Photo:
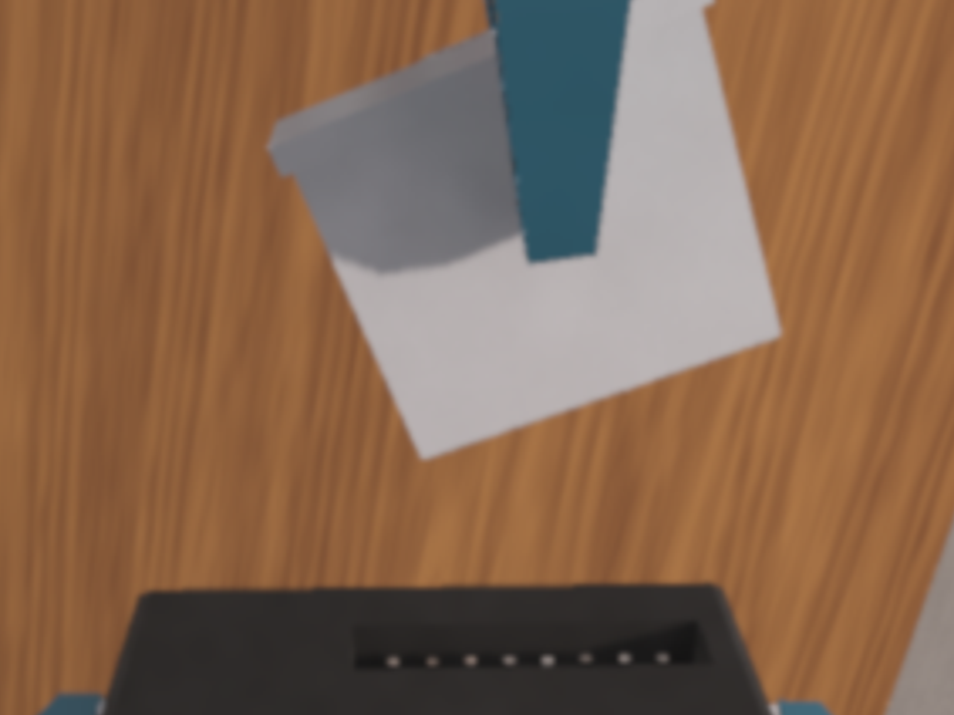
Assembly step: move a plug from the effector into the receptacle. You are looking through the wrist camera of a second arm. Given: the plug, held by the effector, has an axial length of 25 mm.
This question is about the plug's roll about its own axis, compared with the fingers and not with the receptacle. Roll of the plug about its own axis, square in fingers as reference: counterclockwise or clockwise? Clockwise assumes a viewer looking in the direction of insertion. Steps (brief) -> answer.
Across its leading end, its midline runs from [423, 444] to [773, 322]
Square in the fingers, that would run from [423, 441] to [774, 325]
So it's rolled about 2° counterclockwise
So: counterclockwise
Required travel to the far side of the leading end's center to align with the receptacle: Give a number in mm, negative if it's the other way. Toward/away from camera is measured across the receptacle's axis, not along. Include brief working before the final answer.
Leading end at [593, 385], receptacle at [529, 644]
Gap along the axis ≈ 18.5 mm
Pushed straight in, it lands at [577, 597]
Its miss has a component of 49.8 px to the far side
Scale that way ≈ 6.86 px/mm
Offset = 49.8 / 6.86 = 7.3 mm
So: -7.3
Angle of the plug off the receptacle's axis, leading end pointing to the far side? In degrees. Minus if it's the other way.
6
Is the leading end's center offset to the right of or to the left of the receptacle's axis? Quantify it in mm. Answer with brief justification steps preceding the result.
Leading end at [593, 385], receptacle at [529, 644]
Gap along the axis ≈ 18.5 mm
Pushed straight in, it lands at [577, 597]
Its miss has a component of 45.3 px right
Scale that way ≈ 12.61 px/mm
Offset = 45.3 / 12.61 = 3.6 mm
So: right, 3.6 mm
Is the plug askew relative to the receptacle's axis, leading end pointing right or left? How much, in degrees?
right, 21 degrees
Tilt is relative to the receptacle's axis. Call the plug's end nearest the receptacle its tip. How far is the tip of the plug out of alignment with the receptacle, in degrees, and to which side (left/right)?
21 degrees, right
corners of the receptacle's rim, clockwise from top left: [352, 625], [698, 620], [714, 664], [350, 669]
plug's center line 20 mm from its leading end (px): [502, 123]
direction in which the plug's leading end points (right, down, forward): [0.36, 0.75, 0.56]
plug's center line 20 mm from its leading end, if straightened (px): [613, 97]
